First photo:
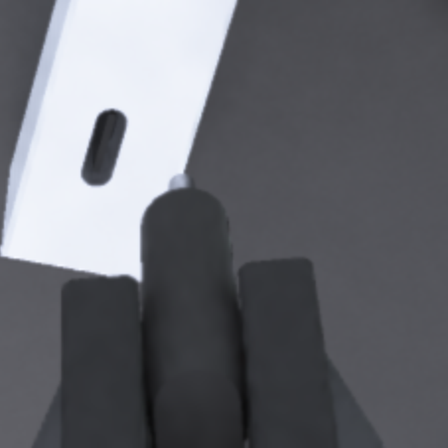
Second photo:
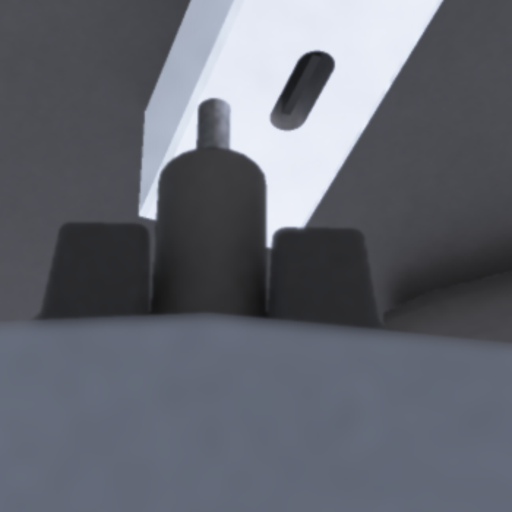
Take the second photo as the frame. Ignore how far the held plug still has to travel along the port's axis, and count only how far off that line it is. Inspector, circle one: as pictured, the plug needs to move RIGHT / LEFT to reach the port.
Right
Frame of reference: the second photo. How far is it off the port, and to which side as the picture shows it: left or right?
7 mm to the left
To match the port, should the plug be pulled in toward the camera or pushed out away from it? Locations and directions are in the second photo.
Pushed out
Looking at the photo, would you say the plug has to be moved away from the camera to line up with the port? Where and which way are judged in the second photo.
Yes
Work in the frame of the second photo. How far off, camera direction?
3 mm too close to the camera.
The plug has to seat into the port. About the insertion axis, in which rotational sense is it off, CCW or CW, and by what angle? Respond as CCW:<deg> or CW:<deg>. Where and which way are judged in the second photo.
CCW:18
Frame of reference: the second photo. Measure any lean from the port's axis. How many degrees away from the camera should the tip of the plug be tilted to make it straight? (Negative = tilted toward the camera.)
6°
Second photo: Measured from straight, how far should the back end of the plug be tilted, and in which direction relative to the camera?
6°, toward the camera
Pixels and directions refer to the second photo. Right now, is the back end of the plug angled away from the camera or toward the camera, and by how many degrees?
Away from the camera, 6 degrees
